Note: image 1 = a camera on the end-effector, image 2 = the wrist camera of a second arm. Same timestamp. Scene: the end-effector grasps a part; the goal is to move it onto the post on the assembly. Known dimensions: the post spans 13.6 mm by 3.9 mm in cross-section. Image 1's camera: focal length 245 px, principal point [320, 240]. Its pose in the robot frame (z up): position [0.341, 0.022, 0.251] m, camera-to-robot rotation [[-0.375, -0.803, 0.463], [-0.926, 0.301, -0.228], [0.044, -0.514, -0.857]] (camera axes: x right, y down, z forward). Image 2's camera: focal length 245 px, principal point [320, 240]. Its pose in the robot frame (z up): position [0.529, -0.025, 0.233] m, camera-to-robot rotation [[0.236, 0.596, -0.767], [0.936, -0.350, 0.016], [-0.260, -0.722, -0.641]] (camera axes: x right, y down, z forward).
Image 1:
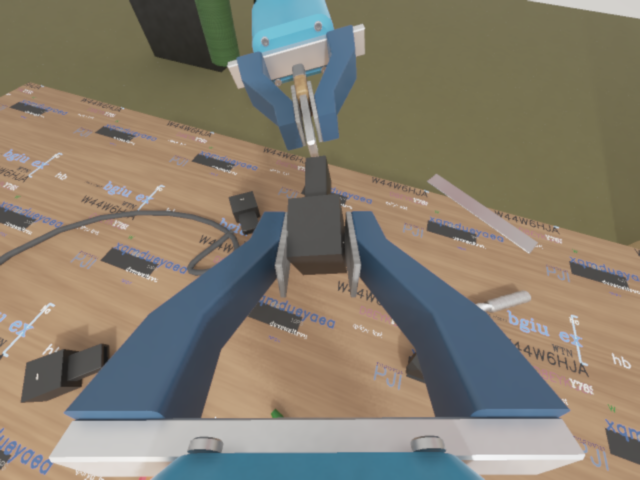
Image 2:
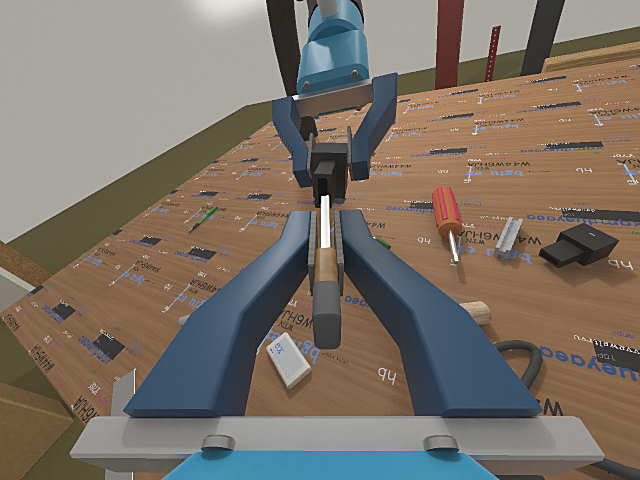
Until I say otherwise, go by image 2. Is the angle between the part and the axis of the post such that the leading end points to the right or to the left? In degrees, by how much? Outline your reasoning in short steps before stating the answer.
Leading end at [322, 191]
30 mm back along its center line: [330, 172]
If it were straight, that would be at [322, 168]
The difference has a component of 7.5 px to the right
At about 1.64 px/mm, that's 7.5 / 1.64 = 4.6 mm
Its rear end leans asin(4.6 / 30) = 9° that way, so its leading end points to the left
So: 9° left
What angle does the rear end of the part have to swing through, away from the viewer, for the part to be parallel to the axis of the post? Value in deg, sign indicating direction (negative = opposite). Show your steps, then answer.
Leading end at [322, 191]
30 mm back along its center line: [330, 172]
If it were straight, that would be at [322, 168]
The difference has a component of 3.7 px away from the viewer
At about 1.57 px/mm, that's 3.7 / 1.57 = 2.4 mm
Its rear end leans asin(2.4 / 30) = 5° that way, so its leading end points toward the viewer
So: -5
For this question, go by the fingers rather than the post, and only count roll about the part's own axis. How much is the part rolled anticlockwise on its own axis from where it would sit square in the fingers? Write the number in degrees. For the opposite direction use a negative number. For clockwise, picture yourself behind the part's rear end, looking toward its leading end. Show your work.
Across its leading end, its midline runs from [314, 191] to [331, 192]
Square in the fingers, that would run from [314, 192] to [331, 190]
So it's rolled about 10° anticlockwise
So: 10
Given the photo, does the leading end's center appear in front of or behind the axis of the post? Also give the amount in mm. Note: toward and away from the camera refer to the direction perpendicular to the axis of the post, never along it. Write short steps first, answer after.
Image 2: leading end at [322, 191], post at [325, 207]
Image 1: leading end at [319, 169], post at [313, 153]
Let g be the gap along the axis, d the offset away from image 2's camera, and s the offset to the right in image 2
s ≈ -1.2 mm
In image 2 it looks 7.9 mm out along the axis: 0.52 g - 0.85 d - 0.01 s = 7.9
In image 1 it looks 7.5 mm out along the axis: 0.68 g + 0.73 d + 0.06 s = 7.5
Solving: g = 12.7 mm, d = -1.5 mm
So: 1.5 mm in front
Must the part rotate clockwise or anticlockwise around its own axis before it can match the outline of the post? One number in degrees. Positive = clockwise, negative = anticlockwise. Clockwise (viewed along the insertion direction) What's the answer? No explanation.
0
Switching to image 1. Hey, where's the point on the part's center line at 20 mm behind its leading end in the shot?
[319, 207]
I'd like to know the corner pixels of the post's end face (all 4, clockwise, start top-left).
[308, 144], [313, 143], [318, 161], [313, 162]
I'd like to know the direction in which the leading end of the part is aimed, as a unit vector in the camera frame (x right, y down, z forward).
[0.00, -0.93, 0.37]
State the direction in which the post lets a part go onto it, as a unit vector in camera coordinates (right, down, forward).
[-0.14, -0.88, 0.46]
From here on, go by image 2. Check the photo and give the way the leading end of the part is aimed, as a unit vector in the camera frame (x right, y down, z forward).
[-0.16, 0.56, -0.81]
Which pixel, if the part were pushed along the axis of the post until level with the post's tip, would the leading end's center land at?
[322, 204]
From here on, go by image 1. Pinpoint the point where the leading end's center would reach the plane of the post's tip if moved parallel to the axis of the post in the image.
[315, 150]
